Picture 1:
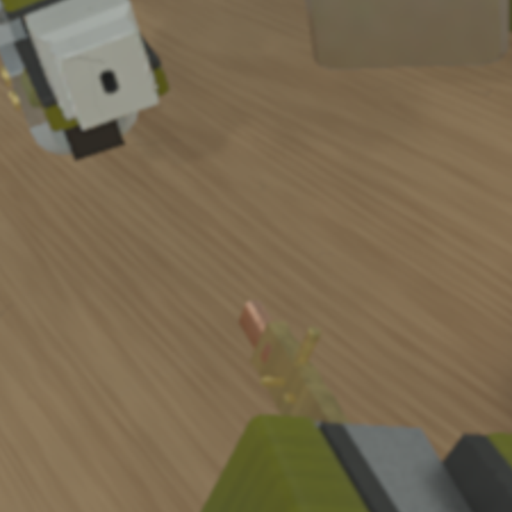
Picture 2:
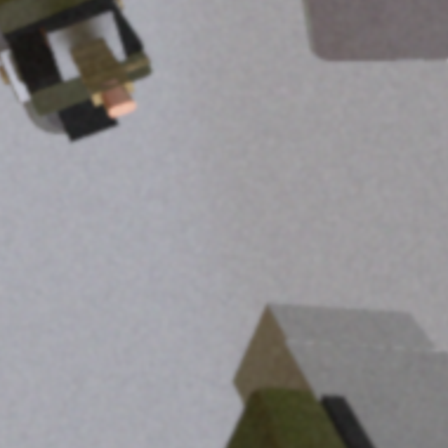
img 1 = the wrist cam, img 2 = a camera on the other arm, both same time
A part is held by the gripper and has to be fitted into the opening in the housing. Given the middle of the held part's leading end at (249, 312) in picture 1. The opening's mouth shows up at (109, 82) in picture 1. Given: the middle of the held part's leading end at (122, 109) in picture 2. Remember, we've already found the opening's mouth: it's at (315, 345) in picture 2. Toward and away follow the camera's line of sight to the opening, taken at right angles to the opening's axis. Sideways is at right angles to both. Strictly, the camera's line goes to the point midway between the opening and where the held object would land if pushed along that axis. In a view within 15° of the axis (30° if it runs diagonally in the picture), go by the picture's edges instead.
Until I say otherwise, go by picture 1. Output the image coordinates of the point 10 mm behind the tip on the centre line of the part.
(288, 375)
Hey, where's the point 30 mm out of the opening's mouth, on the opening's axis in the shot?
(171, 180)
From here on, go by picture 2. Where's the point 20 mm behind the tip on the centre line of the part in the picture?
(88, 50)
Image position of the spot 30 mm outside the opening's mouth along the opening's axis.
(219, 185)
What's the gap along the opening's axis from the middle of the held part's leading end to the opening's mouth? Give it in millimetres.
47.5 mm
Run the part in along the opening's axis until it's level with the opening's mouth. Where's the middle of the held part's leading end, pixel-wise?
(235, 332)
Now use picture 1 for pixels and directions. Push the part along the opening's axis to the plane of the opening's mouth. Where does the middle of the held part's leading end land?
(131, 123)
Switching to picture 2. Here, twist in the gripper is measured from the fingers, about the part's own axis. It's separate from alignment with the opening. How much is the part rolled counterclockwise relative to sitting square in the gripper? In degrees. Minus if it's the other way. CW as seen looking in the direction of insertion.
2
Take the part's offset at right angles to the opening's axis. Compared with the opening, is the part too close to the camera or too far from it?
Too close
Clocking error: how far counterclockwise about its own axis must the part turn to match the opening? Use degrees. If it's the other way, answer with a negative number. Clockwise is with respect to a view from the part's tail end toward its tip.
27
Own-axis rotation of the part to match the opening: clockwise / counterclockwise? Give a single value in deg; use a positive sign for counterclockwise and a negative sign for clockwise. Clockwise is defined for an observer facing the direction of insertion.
27
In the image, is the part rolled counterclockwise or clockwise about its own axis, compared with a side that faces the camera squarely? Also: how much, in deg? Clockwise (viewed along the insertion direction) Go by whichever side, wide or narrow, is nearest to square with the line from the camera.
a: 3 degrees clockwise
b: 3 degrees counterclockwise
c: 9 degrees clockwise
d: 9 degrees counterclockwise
d
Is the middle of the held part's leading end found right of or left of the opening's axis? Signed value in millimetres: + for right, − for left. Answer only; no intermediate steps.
-7.0
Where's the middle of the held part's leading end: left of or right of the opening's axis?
Left
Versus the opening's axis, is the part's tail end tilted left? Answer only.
Yes
